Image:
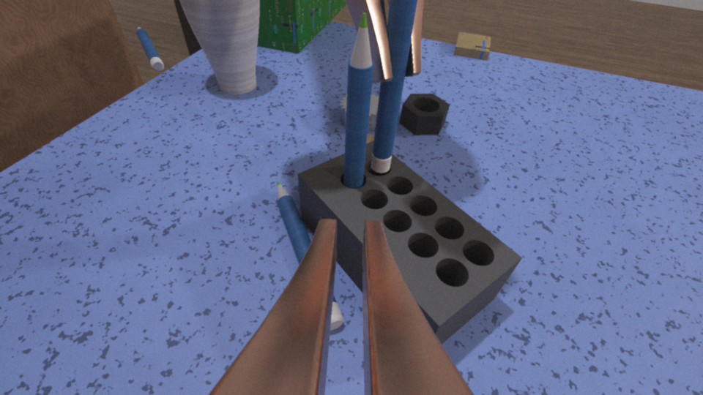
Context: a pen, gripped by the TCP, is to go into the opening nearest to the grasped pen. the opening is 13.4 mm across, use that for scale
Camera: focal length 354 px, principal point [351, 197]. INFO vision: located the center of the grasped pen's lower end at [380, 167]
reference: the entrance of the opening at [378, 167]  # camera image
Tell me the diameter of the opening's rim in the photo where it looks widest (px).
25 px
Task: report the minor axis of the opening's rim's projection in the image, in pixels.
16 px
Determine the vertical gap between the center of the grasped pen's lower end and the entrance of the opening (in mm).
1 mm
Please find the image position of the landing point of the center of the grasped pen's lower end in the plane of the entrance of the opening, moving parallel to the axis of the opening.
[380, 169]
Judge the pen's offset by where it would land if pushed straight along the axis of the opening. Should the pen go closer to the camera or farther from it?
Farther
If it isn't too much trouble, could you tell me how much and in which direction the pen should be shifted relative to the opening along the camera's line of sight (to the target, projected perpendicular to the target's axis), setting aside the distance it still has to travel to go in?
1 mm away from the camera
